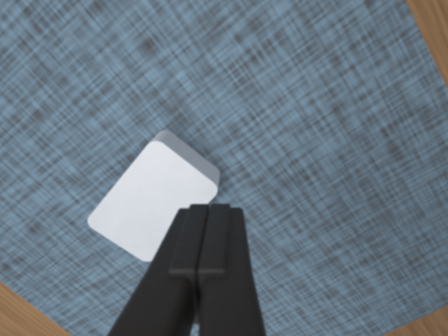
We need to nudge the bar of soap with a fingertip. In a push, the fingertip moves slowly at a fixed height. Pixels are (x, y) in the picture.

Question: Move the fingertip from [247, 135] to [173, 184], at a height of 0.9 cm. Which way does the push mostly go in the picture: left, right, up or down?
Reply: left

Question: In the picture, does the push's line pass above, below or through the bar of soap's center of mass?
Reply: Through it

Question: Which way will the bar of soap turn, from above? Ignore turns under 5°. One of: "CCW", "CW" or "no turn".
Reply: no turn
